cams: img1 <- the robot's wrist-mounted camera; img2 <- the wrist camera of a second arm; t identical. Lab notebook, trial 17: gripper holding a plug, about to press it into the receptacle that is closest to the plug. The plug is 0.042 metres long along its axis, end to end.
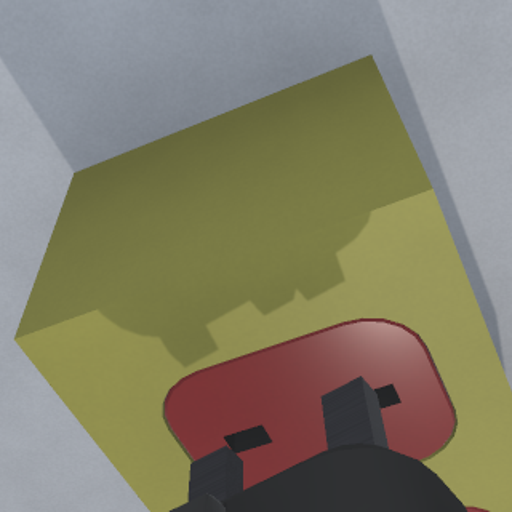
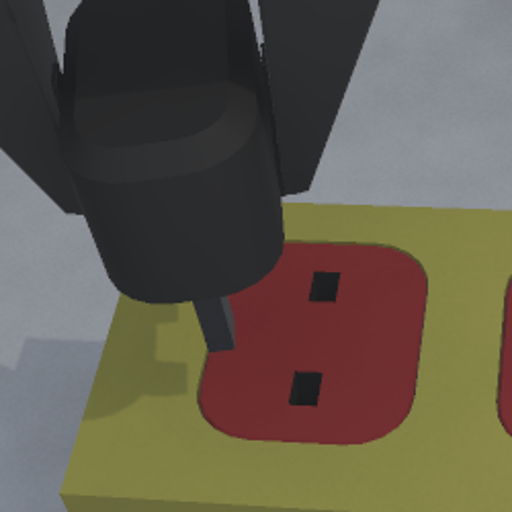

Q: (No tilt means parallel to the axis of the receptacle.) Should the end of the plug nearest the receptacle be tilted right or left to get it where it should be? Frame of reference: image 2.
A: left

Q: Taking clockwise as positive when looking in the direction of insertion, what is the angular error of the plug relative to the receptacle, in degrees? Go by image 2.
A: -12°

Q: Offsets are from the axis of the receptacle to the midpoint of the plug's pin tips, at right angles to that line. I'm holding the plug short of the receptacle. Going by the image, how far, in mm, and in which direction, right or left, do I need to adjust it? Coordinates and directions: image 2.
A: 13.3 mm, right

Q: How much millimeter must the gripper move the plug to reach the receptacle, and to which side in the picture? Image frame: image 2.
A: 13.3 mm to the right

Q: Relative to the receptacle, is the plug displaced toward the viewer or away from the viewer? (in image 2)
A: Away from the viewer
